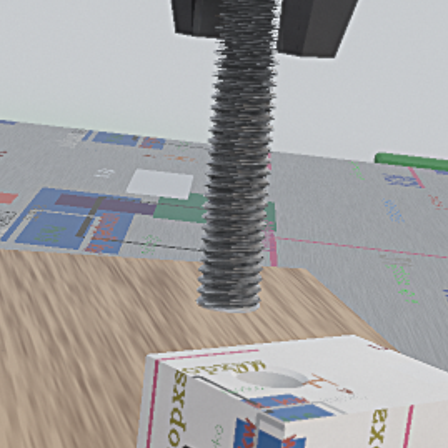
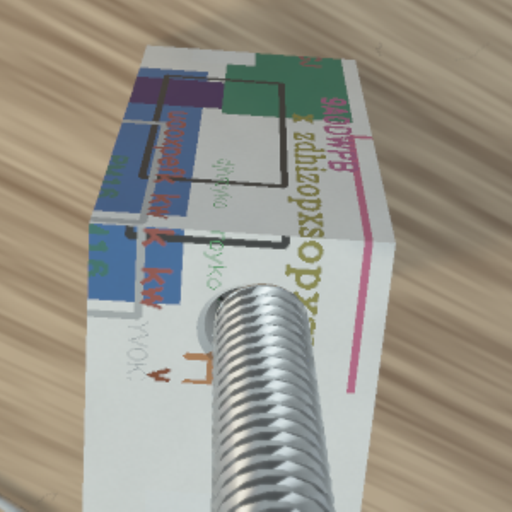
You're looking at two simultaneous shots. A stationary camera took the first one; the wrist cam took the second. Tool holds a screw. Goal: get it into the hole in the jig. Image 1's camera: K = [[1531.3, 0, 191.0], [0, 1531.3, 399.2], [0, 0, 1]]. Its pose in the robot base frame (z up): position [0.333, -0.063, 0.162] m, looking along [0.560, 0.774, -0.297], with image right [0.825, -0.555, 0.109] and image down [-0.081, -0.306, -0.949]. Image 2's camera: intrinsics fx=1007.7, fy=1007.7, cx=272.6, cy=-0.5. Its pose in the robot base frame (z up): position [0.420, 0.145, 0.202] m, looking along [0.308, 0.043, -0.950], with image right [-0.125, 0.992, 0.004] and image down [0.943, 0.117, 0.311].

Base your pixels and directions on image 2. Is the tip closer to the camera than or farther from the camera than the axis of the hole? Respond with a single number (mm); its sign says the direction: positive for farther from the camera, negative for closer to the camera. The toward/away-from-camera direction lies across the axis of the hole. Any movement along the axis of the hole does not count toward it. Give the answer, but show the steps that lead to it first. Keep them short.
Image 2: tip at (260, 322), hole at (249, 329)
Image 1: tip at (227, 306), hole at (269, 376)
Let g be the gap along the axis, d the offset away from image 2's camera, and s the offset to the right in image 2
s ≈ 1.5 mm
In image 2 it looks -0.9 mm out along the axis: 0.59 g + 0.81 d - 0.01 s = -0.9
In image 1 it looks 11.7 mm out along the axis: 0.96 g + 0.19 d + 0.2 s = 11.7
Solving: g = 14.1 mm, d = -11.4 mm
So: -11.4

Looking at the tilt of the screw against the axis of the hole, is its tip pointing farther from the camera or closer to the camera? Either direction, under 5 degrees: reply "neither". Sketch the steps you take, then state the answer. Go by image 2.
Tip at (260, 322)
20 mm back along its center line: (268, 437)
If it were straight, that would be at (259, 440)
The difference has a component of 2.4 px closer to the camera
At about 7.79 px/mm, that's 2.4 / 7.79 = 0.3 mm
Its back end leans asin(0.3 / 20) = 1° that way, so its tip points farther from the camera
So: neither

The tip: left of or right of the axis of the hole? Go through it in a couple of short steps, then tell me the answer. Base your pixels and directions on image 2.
Tip at (260, 322), hole at (249, 329)
Gap along the axis ≈ 14.1 mm
Pushed straight in, it lands at (261, 258)
Its miss has a component of 10.8 px right
Scale that way ≈ 7.22 px/mm
Offset = 10.8 / 7.22 = 1.5 mm
So: right

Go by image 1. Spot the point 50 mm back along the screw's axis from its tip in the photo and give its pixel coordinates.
(249, 23)

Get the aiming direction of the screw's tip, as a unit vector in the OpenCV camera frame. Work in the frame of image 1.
[-0.07, 0.96, 0.27]

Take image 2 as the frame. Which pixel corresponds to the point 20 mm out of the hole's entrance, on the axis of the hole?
(246, 432)

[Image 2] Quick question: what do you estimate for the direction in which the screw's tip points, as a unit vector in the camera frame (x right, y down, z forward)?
[-0.05, -0.30, 0.95]

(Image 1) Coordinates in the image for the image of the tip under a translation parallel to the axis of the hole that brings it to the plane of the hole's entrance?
(218, 380)

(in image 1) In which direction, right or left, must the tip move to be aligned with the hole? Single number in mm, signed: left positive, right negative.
-9.3

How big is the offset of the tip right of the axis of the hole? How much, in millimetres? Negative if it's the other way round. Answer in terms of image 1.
-9.3
